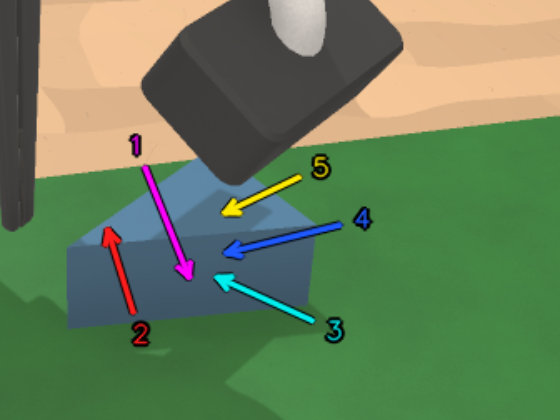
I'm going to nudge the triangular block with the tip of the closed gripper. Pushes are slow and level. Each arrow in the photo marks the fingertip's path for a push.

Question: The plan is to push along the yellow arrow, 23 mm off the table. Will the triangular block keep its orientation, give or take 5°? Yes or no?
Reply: Yes
